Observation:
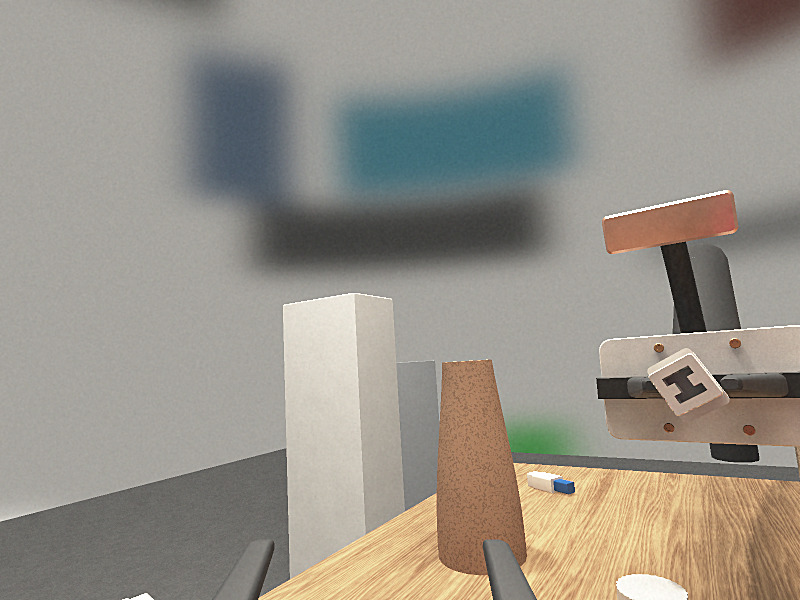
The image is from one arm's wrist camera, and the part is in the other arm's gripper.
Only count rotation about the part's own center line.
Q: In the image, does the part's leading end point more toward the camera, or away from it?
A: toward
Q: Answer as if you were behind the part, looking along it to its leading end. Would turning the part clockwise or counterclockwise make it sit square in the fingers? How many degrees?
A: counterclockwise, 28°
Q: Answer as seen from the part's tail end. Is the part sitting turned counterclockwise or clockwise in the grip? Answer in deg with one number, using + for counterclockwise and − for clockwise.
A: -28
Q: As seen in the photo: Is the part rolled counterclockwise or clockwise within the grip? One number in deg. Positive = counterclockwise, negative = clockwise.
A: 28
